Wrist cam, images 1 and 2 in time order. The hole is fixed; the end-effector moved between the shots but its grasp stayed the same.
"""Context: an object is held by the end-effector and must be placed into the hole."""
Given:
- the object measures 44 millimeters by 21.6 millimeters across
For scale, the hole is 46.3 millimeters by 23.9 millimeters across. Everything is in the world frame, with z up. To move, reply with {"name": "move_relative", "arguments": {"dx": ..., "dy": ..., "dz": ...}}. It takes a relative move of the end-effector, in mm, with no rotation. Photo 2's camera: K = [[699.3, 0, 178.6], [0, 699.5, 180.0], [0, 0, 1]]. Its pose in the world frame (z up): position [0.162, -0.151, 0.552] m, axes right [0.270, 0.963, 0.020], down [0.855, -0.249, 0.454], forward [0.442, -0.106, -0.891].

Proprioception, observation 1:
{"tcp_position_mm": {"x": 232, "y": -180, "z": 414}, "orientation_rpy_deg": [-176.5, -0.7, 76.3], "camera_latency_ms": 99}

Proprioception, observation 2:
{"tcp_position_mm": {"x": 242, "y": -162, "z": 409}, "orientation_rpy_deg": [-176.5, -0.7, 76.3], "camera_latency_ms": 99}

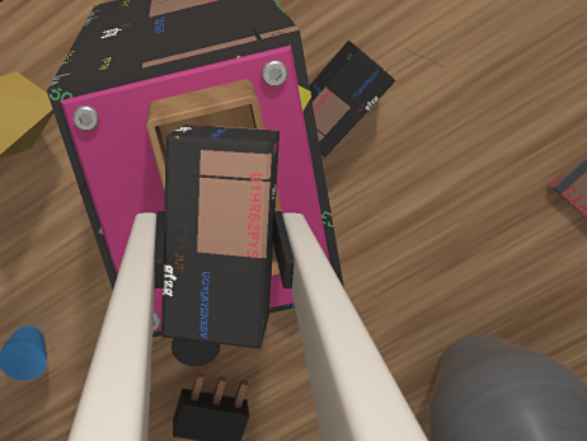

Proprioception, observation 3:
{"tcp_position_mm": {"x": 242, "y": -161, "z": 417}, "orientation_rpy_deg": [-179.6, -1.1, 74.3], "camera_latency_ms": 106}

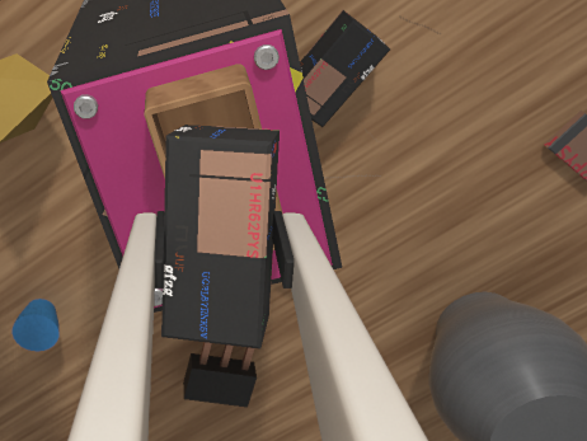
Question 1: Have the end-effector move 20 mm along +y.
{"name": "move_relative", "arguments": {"dx": 0, "dy": 20, "dz": 0}}

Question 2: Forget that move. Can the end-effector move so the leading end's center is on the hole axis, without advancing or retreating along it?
{"name": "move_relative", "arguments": {"dx": 1, "dy": -1, "dz": 0}}
